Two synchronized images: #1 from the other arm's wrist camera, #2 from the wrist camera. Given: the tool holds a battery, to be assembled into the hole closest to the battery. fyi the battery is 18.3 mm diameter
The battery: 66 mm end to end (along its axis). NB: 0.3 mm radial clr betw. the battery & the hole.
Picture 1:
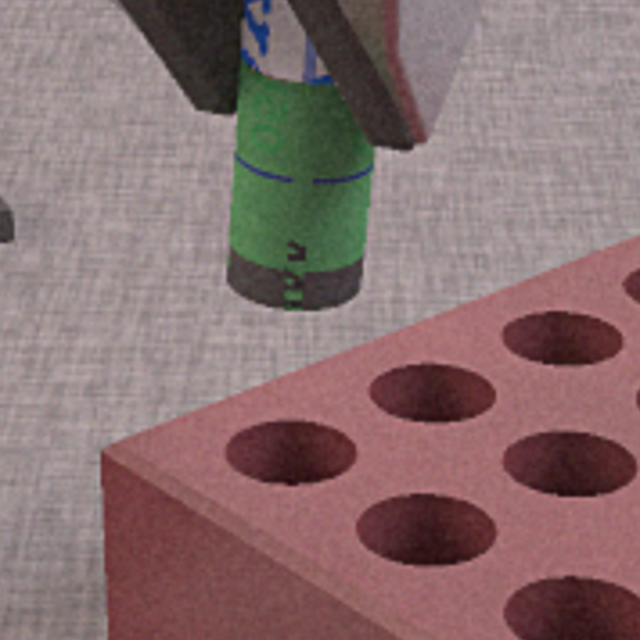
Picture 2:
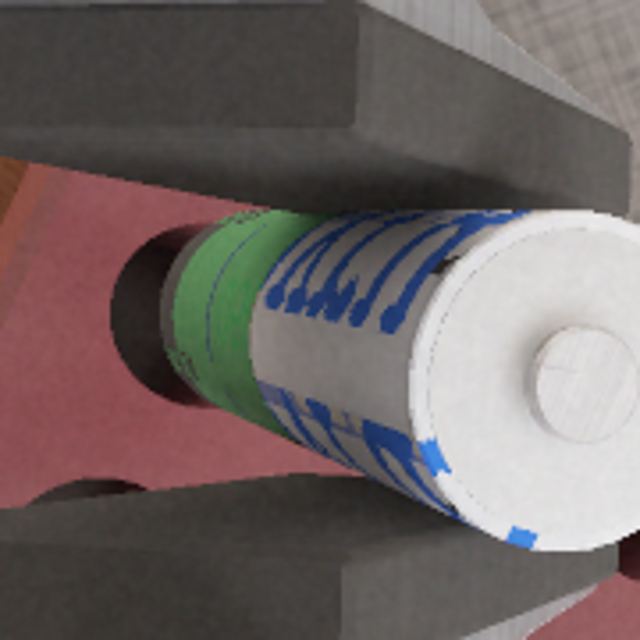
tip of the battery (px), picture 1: [293, 283]
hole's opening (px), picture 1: [291, 452]
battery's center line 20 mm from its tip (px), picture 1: [305, 143]
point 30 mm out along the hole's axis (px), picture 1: [293, 257]
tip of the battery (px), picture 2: [268, 314]
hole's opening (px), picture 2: [209, 315]
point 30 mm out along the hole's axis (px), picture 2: [278, 313]
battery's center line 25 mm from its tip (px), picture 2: [354, 333]
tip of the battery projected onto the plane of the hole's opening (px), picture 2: [209, 316]
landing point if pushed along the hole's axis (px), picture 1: [291, 451]

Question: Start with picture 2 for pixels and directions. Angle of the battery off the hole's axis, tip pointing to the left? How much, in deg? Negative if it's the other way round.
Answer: 1

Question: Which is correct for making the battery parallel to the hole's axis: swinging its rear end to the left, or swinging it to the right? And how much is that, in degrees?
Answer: 1° left

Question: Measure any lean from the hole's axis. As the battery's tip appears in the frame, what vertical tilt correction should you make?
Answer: Tip tilted down

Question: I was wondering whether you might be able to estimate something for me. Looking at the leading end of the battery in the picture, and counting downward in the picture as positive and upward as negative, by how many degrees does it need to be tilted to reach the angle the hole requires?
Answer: +4°

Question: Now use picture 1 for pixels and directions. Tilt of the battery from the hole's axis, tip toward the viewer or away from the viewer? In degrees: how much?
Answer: 0°
